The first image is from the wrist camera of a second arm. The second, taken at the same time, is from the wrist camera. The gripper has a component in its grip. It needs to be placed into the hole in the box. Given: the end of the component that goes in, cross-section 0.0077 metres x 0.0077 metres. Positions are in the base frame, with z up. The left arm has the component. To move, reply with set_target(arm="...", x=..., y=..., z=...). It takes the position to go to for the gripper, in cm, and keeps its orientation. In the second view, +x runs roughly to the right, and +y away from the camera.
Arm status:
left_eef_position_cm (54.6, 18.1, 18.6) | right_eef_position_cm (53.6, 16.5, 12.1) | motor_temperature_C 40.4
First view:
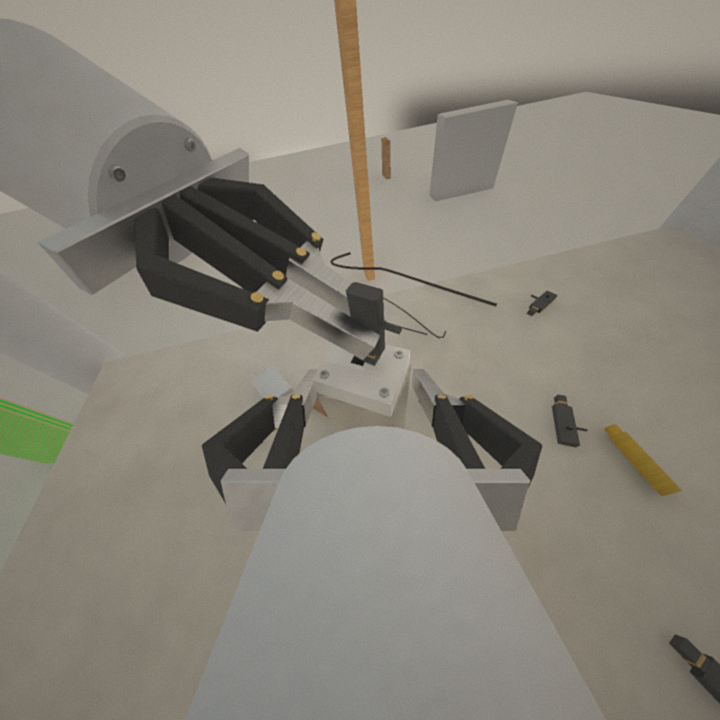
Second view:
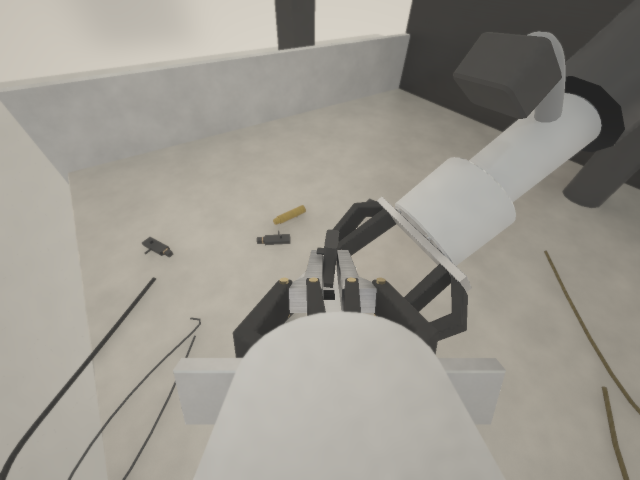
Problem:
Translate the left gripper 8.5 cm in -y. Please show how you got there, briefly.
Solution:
Now at (54.6, 18.1, 18.6)
Move by (0.0, -8.5, 0.0)
x: 54.6 + 0.0 = 54.6
y: 18.1 - 8.5 = 9.6
z: 18.6 + 0.0 = 18.6
Answer: set_target(arm="left", x=54.6, y=9.6, z=18.6)
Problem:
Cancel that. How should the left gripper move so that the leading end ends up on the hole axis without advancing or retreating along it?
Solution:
set_target(arm="left", x=54.7, y=17.3, z=18.6)
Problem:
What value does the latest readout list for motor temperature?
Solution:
40.4 C
